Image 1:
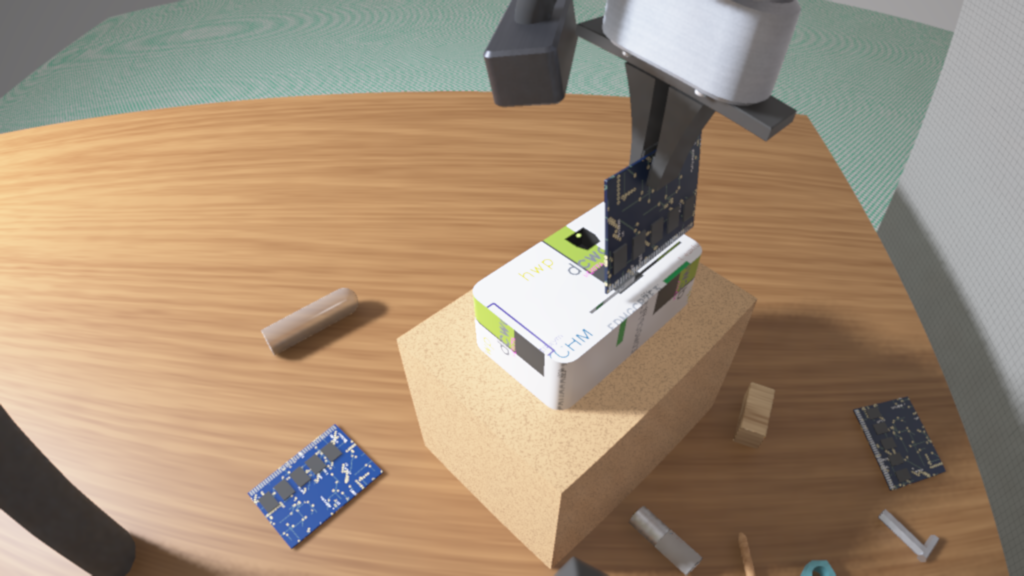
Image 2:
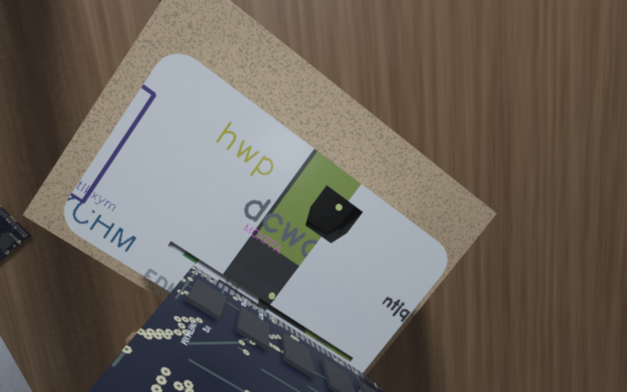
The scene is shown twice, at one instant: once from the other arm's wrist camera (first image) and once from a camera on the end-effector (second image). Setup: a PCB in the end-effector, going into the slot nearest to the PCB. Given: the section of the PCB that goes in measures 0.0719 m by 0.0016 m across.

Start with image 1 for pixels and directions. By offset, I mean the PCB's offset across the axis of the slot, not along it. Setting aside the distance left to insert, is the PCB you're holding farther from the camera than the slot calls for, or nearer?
Farther
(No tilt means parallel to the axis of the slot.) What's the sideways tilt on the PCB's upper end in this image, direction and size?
Left, 6°
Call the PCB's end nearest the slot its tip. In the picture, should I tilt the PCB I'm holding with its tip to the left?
Yes
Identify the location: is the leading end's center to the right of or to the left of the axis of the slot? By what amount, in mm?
Right, 4.9 mm
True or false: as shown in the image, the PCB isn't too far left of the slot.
True
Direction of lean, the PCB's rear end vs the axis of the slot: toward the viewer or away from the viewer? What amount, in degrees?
Away, 4 degrees
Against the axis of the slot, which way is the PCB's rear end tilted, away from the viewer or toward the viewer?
Away
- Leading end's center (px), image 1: [652, 257]
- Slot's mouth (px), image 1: [639, 274]
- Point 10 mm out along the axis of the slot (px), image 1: [642, 259]
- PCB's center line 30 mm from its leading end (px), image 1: [655, 206]
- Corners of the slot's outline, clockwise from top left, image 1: [590, 310], [677, 241], [680, 243], [593, 313]
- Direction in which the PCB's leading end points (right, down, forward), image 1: [0.10, 0.76, 0.65]
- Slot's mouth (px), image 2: [265, 304]
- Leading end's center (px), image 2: [289, 329]
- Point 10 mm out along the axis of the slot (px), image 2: [262, 321]
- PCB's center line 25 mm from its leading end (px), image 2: [297, 380]
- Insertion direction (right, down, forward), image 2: [-0.07, -0.15, 0.99]
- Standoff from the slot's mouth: 5.0 mm
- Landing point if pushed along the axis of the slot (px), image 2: [289, 320]
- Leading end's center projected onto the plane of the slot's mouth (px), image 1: [651, 265]
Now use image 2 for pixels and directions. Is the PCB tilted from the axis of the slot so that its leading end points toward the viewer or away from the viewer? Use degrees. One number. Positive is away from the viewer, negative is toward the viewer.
6
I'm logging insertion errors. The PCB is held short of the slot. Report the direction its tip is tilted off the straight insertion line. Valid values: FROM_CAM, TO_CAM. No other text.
FROM_CAM
